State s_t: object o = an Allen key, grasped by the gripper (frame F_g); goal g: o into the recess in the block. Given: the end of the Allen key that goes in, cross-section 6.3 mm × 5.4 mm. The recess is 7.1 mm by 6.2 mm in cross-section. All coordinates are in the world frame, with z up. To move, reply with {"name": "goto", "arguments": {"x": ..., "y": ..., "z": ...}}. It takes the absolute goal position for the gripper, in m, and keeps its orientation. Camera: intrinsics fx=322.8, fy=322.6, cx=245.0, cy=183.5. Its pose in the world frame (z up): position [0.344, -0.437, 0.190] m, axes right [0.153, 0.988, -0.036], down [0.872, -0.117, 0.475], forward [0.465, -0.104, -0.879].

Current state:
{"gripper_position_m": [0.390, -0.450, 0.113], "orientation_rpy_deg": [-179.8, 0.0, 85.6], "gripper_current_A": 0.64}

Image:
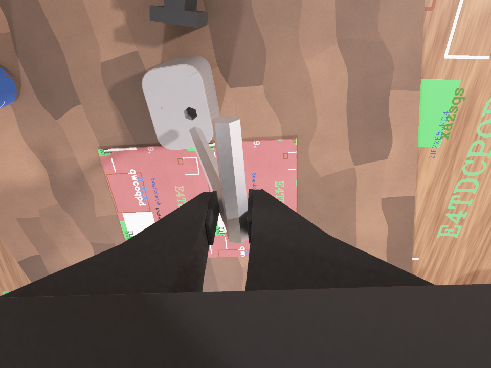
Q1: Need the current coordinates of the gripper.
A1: [0.390, -0.450, 0.113]

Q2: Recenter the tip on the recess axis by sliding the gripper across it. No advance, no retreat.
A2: {"name": "goto", "arguments": {"x": 0.385, "y": -0.454, "z": 0.113}}

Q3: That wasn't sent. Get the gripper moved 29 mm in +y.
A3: {"name": "goto", "arguments": {"x": 0.390, "y": -0.421, "z": 0.113}}
